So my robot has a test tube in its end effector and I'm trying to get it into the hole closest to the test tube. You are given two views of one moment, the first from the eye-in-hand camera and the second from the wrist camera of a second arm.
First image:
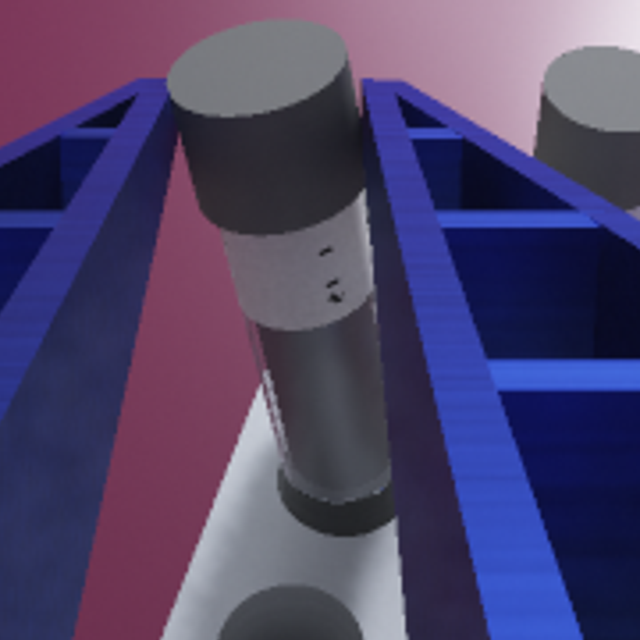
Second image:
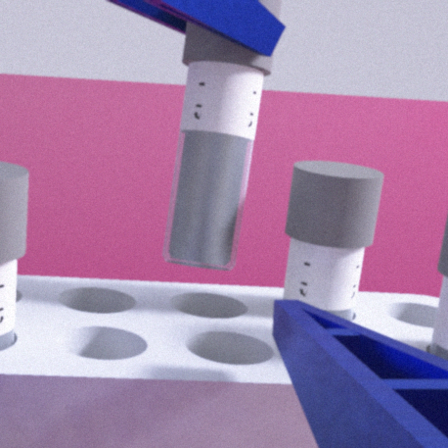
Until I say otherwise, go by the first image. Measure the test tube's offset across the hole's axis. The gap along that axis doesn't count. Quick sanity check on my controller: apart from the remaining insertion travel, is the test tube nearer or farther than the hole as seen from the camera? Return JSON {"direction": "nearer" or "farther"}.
{"direction": "nearer"}

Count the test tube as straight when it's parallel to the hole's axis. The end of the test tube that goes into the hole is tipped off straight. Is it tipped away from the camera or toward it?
toward

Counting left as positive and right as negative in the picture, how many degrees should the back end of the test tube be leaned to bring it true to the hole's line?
-11°
